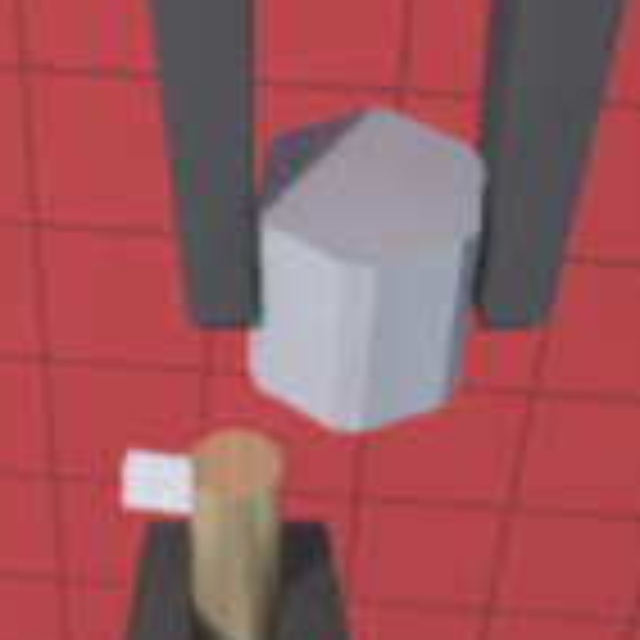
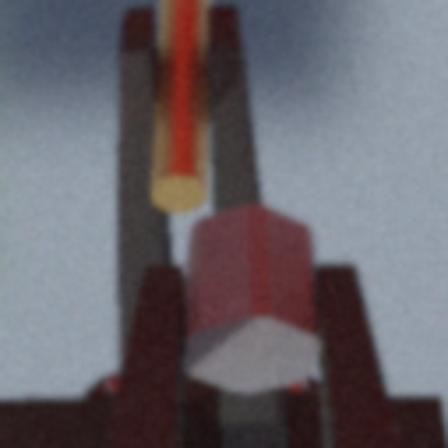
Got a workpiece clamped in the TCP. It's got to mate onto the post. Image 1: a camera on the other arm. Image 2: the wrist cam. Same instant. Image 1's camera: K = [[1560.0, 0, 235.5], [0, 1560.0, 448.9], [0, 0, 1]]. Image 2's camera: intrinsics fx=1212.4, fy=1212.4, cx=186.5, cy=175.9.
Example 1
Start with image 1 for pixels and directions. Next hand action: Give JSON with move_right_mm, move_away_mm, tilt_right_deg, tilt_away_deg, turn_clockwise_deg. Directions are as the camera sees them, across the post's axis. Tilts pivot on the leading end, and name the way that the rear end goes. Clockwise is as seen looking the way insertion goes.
{"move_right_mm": -8.6, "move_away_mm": -2.6, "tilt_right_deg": 0, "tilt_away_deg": 2, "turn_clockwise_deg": 0}
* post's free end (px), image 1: [236, 464]
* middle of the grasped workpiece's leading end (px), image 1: [355, 352]
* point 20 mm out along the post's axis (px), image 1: [236, 265]
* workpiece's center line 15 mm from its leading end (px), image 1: [369, 192]
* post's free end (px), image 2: [179, 195]
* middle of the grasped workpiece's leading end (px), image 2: [249, 243]
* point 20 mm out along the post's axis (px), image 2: [175, 324]
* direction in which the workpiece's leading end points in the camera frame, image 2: [0.02, -0.76, 0.64]
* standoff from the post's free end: 10 mm
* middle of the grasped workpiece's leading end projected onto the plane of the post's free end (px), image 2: [247, 182]
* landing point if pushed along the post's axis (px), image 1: [348, 443]
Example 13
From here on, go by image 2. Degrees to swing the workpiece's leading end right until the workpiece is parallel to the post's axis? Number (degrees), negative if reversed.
0.2
